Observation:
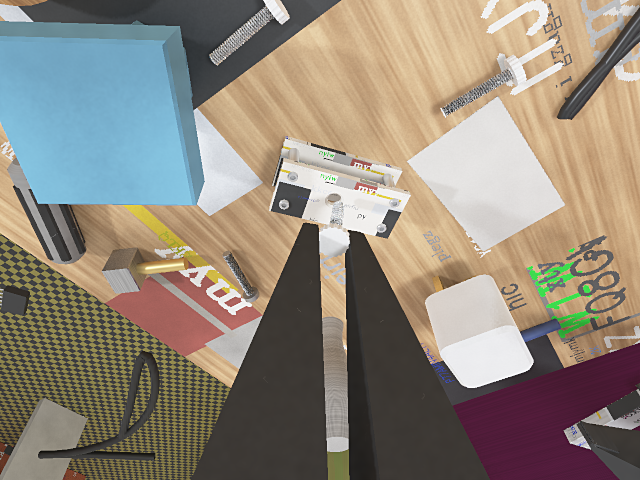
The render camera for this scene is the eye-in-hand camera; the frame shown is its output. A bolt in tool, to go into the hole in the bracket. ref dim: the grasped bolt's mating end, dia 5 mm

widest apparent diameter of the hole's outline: 14 px
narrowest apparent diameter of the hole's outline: 12 px
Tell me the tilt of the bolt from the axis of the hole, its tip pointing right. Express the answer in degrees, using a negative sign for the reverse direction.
6
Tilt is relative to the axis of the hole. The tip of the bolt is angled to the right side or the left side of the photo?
It is angled to the right side.
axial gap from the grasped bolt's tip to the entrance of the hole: 7.7 mm
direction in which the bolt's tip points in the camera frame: [0.11, -0.46, 0.88]
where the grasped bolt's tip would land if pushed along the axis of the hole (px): (337,195)
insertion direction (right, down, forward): [-0.03, -0.63, 0.78]
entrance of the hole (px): (334,200)
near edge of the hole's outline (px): (333,194)
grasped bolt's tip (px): (339,206)
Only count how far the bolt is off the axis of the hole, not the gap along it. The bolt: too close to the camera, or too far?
Too close
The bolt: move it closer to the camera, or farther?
Farther
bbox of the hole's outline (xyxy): [327, 194, 341, 206]
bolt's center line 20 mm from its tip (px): (335,226)
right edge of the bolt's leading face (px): (344,205)
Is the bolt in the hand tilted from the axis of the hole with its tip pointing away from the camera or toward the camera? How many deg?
away, 12°
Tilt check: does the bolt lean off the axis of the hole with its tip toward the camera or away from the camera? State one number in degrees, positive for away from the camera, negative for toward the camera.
12
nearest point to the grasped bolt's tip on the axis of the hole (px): (335,210)
